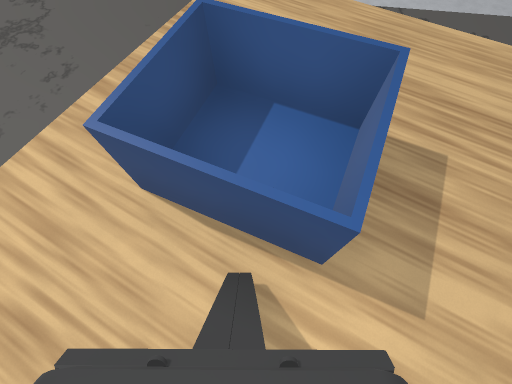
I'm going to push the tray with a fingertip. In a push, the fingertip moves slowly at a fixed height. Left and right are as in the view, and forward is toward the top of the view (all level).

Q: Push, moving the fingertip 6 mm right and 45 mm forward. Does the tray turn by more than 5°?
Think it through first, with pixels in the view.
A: The push goes from (239, 275) to (252, 191).
In the view, it goes mostly up.
The center of mass is at (259, 134). Projected to the push's height, it's at (259, 149).
The push's line passes through the center of mass.
Pushing up, through the center of mass, slides it with almost no turn.
Answer: No.
